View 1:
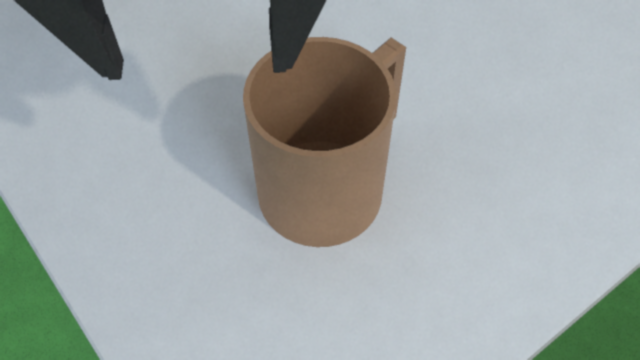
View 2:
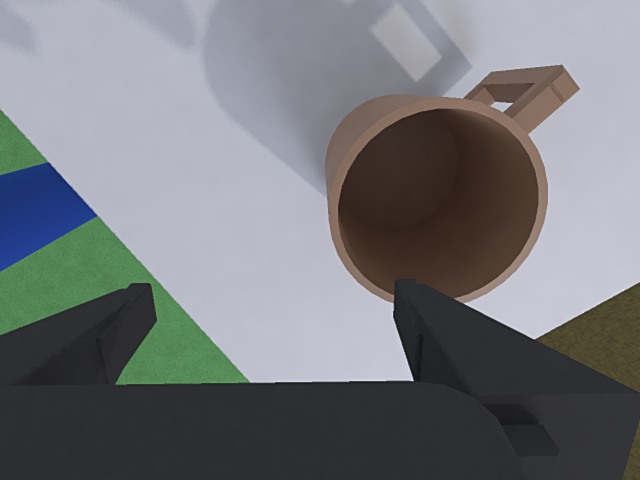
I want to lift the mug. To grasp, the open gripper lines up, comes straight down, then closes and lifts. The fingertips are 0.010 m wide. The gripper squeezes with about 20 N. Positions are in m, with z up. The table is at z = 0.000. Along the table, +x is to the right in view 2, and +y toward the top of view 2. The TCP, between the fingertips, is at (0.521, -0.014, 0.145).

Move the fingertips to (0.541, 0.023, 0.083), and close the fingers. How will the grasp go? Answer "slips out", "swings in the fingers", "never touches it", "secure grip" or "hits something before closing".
secure grip

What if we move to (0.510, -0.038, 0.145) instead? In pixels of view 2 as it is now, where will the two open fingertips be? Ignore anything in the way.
(128, 370) and (353, 367)

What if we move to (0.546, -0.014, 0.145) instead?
(237, 302) and (476, 298)

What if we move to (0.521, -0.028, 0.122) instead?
(182, 307) and (380, 304)

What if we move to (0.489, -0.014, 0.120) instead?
(89, 268) and (290, 266)

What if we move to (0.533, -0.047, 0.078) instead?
(240, 297) and (391, 295)

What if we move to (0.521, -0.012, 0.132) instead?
(167, 279) and (386, 276)

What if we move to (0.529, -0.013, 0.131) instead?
(192, 278) and (410, 275)
